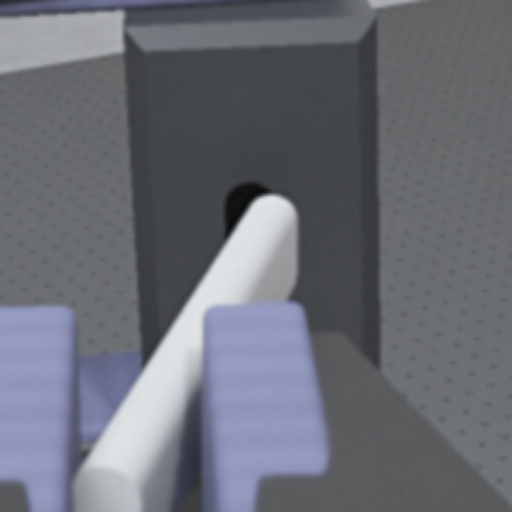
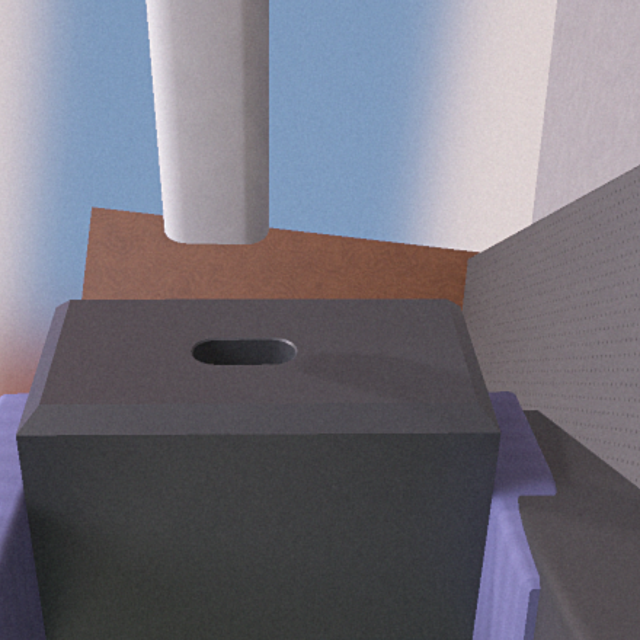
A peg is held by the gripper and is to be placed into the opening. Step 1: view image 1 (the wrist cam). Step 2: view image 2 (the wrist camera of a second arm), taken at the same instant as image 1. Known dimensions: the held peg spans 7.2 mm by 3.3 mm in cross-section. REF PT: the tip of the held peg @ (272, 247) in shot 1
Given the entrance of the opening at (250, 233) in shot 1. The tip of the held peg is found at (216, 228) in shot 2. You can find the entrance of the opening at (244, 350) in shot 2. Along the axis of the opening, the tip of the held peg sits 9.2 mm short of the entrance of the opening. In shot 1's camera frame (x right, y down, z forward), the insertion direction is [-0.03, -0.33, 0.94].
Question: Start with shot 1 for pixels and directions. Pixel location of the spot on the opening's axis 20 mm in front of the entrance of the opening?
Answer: (264, 329)

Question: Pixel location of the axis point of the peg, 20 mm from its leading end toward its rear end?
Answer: (210, 354)

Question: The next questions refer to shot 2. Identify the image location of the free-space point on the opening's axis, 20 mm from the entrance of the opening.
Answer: (240, 78)

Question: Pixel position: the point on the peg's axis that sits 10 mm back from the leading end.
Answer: (211, 101)

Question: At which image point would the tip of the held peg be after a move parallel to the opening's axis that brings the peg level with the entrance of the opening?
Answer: (219, 343)

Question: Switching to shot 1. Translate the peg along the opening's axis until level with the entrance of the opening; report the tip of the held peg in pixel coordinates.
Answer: (265, 208)

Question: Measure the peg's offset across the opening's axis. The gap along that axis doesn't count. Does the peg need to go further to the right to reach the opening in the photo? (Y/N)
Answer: N

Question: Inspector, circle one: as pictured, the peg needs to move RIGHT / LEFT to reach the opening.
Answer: Left

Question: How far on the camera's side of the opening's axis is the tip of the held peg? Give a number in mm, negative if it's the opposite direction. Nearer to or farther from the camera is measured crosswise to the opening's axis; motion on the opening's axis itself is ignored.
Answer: 1.7

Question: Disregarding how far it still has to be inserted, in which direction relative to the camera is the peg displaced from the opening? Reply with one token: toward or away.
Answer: toward

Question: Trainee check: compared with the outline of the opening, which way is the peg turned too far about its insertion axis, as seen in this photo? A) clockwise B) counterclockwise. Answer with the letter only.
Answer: A

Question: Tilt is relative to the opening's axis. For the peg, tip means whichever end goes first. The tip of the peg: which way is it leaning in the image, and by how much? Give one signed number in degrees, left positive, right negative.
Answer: -13°

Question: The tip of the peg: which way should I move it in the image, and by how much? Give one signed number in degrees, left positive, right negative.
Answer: 13°

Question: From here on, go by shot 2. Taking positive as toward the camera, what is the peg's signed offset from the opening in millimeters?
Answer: -1.2 mm
